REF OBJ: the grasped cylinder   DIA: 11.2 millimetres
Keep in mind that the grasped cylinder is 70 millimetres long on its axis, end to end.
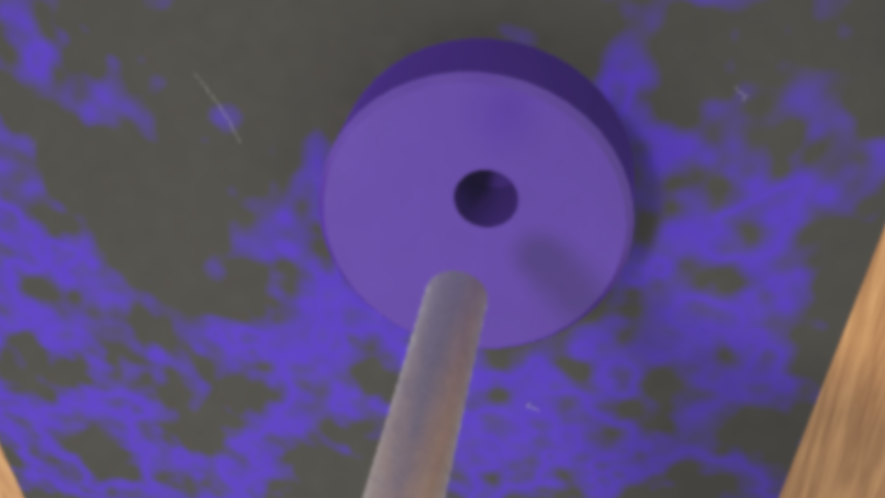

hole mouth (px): (485, 199)
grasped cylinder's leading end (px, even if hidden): (457, 294)
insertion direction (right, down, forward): [0.21, -0.67, 0.71]
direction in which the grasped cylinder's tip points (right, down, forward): [0.21, -0.68, 0.71]
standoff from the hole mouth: 34.7 mm
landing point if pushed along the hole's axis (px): (482, 196)
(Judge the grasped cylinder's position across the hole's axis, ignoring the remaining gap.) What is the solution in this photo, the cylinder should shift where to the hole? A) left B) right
B
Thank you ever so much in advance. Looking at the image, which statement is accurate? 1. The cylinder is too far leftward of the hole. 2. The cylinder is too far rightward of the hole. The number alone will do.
1
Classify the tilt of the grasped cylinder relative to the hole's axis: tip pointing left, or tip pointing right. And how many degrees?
0°
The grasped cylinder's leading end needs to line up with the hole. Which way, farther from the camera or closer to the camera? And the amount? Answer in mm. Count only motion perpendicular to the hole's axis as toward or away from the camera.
farther, 0.5 mm
